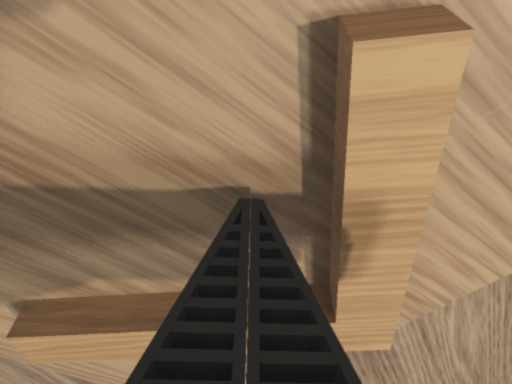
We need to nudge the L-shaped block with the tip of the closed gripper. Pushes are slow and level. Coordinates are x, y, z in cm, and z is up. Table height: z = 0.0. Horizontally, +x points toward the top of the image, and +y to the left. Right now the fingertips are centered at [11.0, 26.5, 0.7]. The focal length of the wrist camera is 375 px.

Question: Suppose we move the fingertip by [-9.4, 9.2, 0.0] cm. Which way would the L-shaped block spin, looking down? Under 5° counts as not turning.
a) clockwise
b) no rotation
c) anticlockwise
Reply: c

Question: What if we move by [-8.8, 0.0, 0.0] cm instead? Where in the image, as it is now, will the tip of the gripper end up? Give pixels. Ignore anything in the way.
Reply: [252, 344]

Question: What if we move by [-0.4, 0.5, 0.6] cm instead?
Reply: [233, 235]
